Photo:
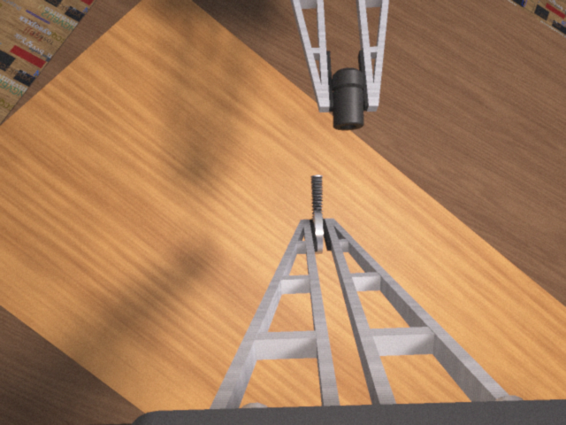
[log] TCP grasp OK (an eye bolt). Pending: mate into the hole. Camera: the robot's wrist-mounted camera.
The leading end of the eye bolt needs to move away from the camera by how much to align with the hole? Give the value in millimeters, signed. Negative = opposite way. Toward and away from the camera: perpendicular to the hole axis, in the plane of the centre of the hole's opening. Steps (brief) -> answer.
Tip at (316, 175), hole at (348, 127)
Gap along the axis ≈ 19.4 mm
Pushed straight in, it lands at (315, 134)
Its miss has a component of 6.0 px away from the camera
Scale that way ≈ 0.52 px/mm
Offset = 6.0 / 0.52 = 11.5 mm
So: -11.5
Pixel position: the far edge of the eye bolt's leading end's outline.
(316, 176)
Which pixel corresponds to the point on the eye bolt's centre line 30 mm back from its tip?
(317, 239)
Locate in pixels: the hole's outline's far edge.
(348, 128)
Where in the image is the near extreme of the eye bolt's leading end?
(316, 175)
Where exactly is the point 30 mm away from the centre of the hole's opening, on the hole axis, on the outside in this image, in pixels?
(349, 195)
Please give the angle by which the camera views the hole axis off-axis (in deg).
76°
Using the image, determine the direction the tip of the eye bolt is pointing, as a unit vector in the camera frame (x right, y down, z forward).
[-0.02, -1.00, 0.02]
